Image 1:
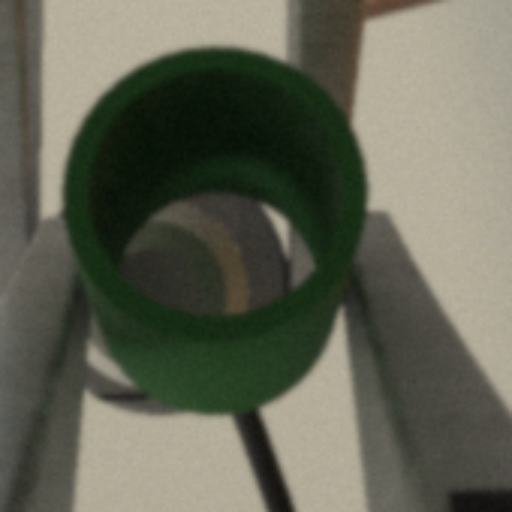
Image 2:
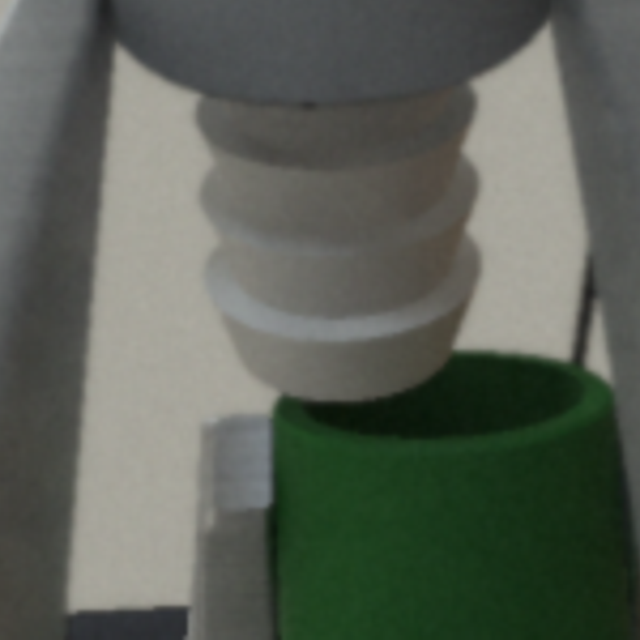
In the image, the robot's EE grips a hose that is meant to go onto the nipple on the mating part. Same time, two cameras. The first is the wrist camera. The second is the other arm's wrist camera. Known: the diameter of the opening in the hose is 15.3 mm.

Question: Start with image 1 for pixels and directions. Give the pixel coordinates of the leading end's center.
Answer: (217, 291)

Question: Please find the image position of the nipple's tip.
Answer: (152, 296)

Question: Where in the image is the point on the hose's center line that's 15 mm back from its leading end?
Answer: (216, 239)

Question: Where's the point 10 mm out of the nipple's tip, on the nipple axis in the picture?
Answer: (145, 304)

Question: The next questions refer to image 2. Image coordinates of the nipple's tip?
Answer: (346, 340)

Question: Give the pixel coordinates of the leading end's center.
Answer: (443, 394)

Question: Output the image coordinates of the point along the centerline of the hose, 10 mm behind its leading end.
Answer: (453, 590)

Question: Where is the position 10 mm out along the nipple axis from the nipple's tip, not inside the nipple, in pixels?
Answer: (353, 510)

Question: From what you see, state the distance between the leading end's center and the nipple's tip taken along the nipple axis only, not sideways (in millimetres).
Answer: 3.2

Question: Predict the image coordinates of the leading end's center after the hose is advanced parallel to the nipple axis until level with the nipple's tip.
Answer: (441, 340)

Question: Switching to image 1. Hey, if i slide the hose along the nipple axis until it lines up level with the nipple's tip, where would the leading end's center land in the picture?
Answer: (217, 289)

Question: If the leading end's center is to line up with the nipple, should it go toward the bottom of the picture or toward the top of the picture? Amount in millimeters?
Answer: 0.5 mm down

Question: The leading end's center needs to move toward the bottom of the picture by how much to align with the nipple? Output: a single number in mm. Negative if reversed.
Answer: +0.5

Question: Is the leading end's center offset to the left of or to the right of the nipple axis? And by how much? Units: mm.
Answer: 5.0 mm right

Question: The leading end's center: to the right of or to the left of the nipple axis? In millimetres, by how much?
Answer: 5.0 mm right

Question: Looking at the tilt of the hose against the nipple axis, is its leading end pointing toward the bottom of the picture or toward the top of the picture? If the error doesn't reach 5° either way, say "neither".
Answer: down

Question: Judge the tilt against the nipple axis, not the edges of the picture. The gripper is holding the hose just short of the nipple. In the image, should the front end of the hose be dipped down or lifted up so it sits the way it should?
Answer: up

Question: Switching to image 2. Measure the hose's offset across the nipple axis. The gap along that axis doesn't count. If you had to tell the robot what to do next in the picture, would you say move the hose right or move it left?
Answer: I'd say move it left.

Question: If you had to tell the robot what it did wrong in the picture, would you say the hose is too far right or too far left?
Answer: I'd say it's too far right.

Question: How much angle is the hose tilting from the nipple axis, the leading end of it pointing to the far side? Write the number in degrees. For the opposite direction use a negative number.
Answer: +16.0

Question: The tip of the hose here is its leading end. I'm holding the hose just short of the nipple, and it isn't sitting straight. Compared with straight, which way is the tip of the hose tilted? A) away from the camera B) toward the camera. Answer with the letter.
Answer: A
